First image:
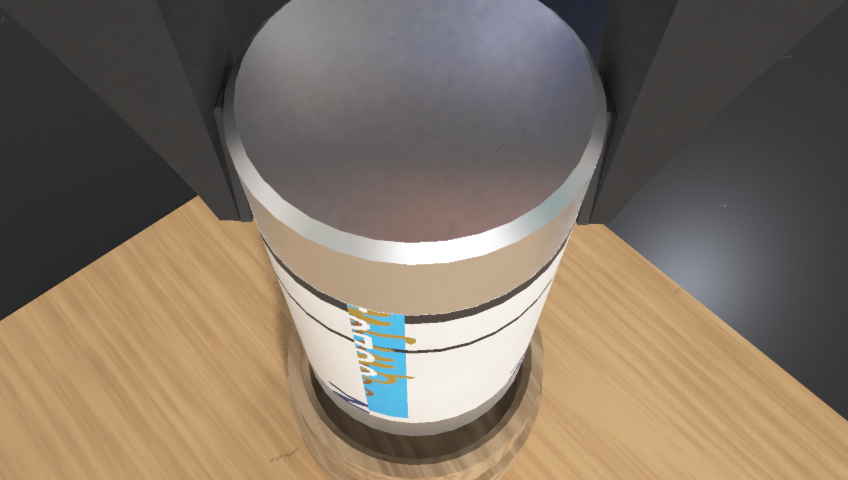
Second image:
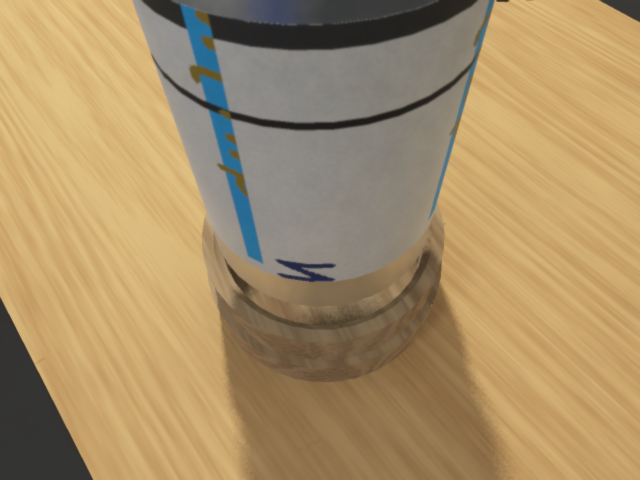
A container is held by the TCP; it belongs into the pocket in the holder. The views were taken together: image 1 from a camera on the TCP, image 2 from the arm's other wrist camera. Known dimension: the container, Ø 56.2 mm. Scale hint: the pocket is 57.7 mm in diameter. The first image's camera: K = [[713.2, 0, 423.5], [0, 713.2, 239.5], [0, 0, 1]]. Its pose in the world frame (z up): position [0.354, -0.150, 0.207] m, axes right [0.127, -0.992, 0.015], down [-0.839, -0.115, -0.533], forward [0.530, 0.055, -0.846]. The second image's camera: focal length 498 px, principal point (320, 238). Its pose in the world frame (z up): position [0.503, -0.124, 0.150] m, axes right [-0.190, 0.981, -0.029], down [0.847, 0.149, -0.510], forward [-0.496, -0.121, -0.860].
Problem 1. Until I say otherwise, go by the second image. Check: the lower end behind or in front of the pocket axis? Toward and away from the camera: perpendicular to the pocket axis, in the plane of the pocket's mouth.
in front
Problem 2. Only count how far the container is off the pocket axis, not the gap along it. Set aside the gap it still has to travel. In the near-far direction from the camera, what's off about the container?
It's too near the camera.
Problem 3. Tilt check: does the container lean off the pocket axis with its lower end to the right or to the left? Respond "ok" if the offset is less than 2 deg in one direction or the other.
ok
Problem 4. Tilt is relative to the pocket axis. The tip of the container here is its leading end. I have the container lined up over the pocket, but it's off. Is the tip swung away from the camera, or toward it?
Toward the camera.
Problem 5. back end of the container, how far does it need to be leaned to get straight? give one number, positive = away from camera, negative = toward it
-3°
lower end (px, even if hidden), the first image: (416, 328)
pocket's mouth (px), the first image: (416, 347)
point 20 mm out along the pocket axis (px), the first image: (416, 314)
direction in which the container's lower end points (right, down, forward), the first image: [-0.01, 0.49, 0.87]
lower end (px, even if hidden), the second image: (321, 213)
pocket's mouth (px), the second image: (322, 225)
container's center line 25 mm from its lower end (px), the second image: (319, 147)
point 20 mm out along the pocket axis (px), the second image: (320, 182)
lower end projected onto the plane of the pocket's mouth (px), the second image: (322, 230)
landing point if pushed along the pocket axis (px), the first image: (415, 342)
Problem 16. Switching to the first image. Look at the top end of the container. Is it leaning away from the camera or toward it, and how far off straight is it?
Toward the camera, 3 degrees
